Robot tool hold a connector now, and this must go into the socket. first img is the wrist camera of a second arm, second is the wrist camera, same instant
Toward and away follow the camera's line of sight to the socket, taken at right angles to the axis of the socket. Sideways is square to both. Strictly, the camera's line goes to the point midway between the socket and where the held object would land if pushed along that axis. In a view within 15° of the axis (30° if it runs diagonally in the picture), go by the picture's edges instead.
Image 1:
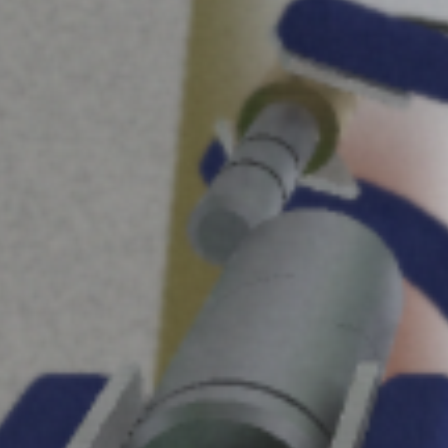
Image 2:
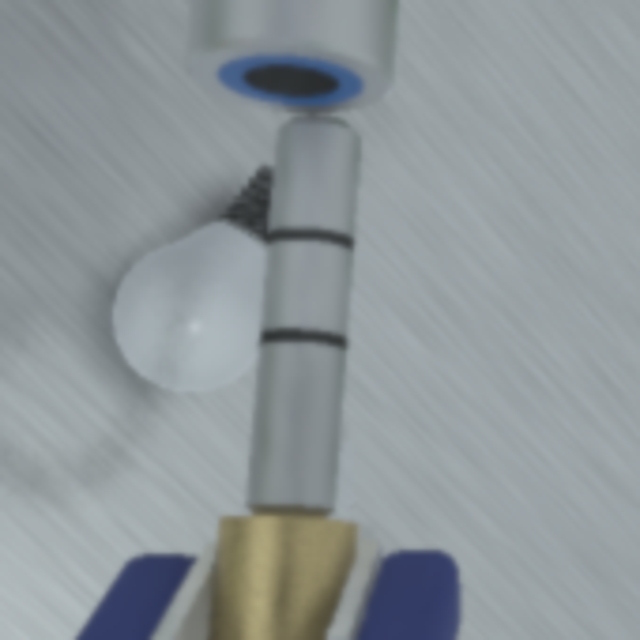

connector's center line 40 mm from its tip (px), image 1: [305, 101]
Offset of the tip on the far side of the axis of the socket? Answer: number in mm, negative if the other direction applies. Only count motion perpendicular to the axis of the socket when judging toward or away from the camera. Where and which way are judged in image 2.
8.3
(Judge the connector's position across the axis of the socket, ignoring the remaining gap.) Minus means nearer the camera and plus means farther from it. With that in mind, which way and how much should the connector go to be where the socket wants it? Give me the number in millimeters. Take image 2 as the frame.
-8.3 mm
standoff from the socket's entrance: 0.2 mm
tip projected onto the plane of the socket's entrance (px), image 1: [223, 236]
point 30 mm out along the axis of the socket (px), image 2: [267, 508]
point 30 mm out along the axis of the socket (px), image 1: [366, 169]
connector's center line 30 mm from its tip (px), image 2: [289, 521]
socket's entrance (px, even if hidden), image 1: [315, 290]
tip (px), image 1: [224, 235]
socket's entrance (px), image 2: [291, 80]
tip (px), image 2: [320, 123]
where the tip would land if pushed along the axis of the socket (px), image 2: [320, 120]
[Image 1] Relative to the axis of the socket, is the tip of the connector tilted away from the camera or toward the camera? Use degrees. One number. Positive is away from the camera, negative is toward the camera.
-1
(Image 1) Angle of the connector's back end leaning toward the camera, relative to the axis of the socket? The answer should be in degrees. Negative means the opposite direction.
-1
